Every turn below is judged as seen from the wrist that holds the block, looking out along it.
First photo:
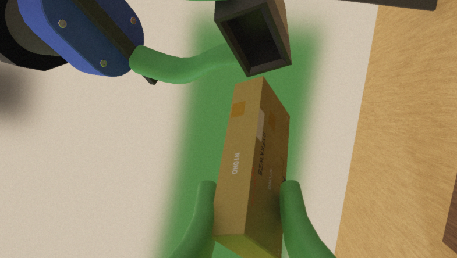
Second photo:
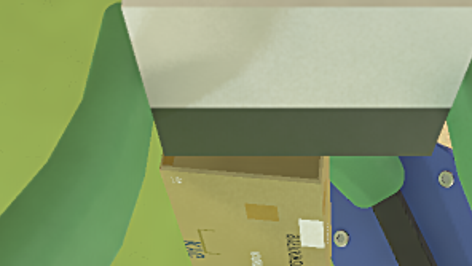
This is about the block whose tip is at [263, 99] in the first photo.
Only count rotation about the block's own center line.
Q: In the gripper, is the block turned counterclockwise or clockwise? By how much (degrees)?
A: Counterclockwise, 29°
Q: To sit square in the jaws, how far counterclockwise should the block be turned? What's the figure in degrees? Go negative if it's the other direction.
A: -29
